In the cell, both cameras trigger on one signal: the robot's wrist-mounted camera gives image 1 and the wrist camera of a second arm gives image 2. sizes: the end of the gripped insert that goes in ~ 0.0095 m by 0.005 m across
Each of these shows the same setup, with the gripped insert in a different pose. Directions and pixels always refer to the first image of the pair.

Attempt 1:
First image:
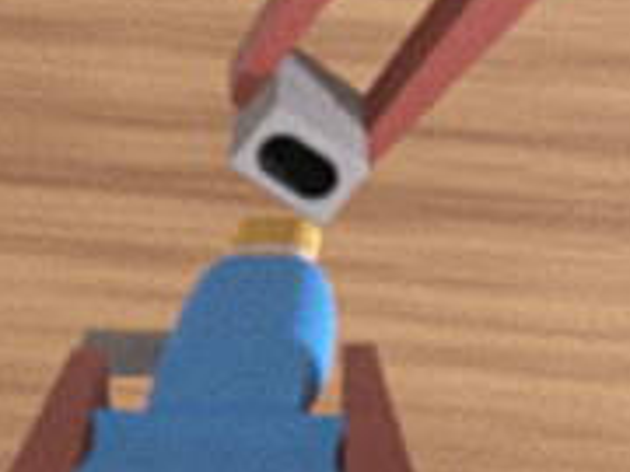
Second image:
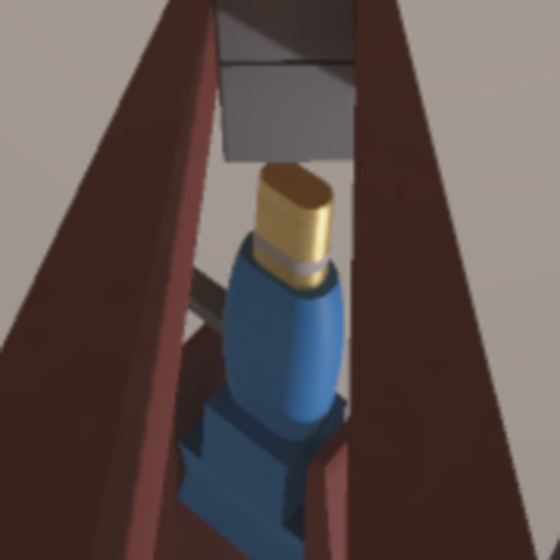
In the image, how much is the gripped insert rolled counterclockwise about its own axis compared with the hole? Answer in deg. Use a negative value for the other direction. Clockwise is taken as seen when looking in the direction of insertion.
37.3
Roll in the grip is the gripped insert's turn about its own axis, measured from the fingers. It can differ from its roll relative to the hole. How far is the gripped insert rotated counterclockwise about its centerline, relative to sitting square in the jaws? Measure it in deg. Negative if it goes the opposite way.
-0.1
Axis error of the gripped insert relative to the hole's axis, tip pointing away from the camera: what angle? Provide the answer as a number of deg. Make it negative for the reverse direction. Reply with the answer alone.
3.2
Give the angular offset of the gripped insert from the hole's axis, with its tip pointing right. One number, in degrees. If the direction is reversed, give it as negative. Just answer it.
4.3

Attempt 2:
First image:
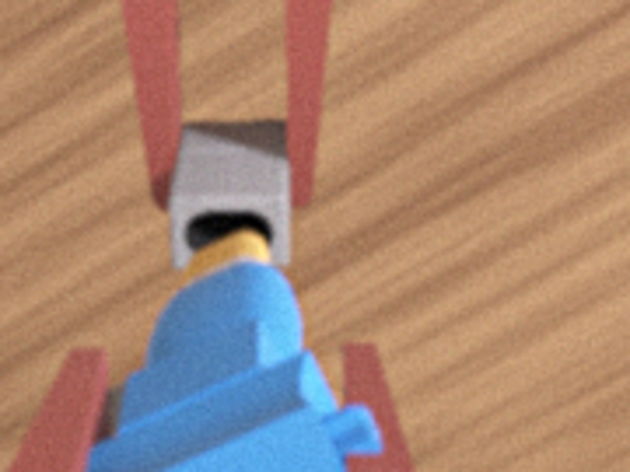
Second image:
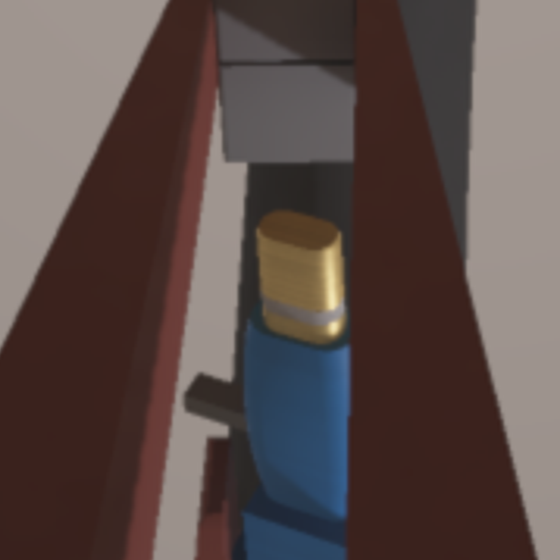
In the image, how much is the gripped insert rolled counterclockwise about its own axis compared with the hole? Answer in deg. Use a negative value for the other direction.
24.0
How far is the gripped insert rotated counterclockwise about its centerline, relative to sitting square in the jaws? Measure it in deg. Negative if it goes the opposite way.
24.1
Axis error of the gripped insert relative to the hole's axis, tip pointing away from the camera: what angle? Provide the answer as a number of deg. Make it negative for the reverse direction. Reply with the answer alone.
8.2
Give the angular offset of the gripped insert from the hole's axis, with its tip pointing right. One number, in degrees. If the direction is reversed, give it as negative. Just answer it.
-1.1
